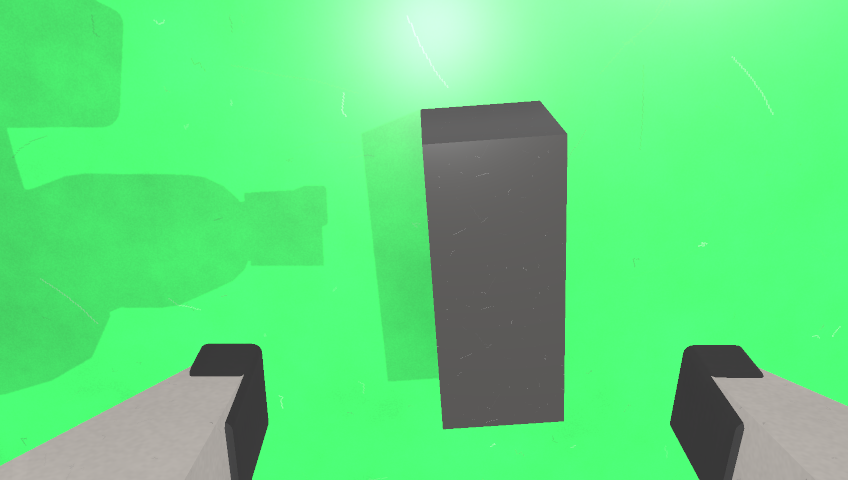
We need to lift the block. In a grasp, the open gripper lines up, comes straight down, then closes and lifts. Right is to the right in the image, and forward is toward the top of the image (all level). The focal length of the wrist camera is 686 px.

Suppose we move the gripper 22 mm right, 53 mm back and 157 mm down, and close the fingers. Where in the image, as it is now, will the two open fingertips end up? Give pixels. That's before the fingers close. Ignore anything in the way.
(409, 265) and (572, 266)

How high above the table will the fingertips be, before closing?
35 mm

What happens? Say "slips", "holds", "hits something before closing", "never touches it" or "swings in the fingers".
holds

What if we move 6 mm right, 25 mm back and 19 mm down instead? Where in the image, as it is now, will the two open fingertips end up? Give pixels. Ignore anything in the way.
(324, 433) and (653, 433)

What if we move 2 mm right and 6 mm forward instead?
(277, 354) and (695, 355)
